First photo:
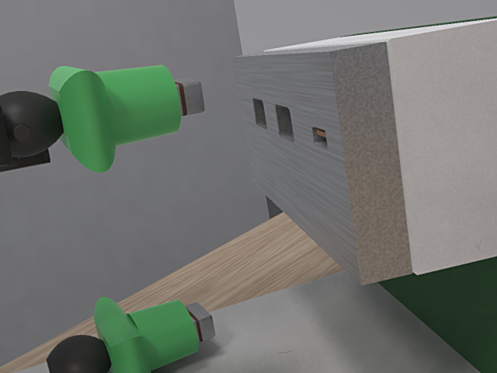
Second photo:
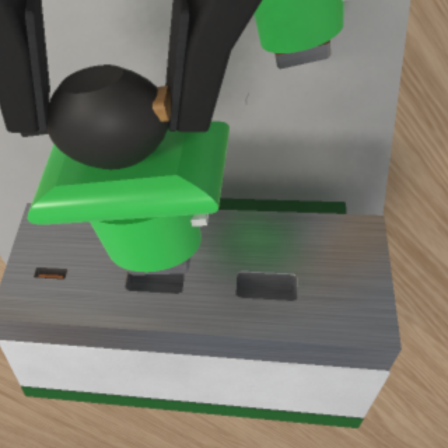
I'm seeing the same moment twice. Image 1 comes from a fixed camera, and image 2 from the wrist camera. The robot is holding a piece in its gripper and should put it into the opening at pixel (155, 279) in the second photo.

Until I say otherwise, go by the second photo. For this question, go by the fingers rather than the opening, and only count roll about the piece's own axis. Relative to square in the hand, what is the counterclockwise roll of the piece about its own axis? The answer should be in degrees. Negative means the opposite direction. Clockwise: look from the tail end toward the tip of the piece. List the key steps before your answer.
Across its tip, its midline runs from (133, 263) to (189, 261)
Square in the fingers, that would run from (132, 268) to (189, 256)
So it's rolled about 12° clockwise
=> -12
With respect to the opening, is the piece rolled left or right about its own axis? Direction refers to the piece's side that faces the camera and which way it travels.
left
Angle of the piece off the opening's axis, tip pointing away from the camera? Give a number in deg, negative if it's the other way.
-1
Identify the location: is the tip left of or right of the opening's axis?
right
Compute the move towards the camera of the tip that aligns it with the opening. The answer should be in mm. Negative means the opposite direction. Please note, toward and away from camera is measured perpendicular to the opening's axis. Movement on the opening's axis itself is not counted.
-15.2
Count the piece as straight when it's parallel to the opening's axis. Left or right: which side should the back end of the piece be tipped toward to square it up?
Right
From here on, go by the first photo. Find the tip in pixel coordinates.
(194, 94)
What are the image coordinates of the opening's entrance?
(284, 123)
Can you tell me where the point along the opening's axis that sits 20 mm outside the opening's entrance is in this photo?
(226, 134)
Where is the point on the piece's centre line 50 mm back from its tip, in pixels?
(40, 120)
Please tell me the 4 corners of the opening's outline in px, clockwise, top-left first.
(274, 104), (289, 108), (294, 144), (279, 137)
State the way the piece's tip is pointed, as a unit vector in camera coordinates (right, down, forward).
[0.92, -0.21, 0.34]
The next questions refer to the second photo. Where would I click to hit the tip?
(160, 262)
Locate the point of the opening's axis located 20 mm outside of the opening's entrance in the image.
(152, 243)
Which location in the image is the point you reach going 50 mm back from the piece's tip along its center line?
(113, 138)
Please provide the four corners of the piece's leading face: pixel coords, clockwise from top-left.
(135, 251), (191, 249), (187, 273), (130, 275)
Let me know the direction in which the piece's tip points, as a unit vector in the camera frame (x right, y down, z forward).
[0.30, 0.54, 0.79]
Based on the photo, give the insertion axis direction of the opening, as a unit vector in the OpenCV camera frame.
[0.11, 0.55, 0.83]
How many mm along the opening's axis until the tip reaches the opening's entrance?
27.7 mm
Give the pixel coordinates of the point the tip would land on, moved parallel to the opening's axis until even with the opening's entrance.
(164, 311)
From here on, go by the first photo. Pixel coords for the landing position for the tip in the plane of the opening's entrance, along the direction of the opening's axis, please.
(274, 80)
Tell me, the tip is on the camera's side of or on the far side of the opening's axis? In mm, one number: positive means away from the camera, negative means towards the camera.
3.5
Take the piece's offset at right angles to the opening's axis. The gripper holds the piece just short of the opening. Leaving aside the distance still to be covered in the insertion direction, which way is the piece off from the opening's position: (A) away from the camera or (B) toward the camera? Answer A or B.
A
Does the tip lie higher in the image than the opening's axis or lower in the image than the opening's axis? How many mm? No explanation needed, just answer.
higher, 15.0 mm
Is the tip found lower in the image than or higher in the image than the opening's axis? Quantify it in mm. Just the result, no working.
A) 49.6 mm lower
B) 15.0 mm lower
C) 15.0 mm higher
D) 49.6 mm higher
C
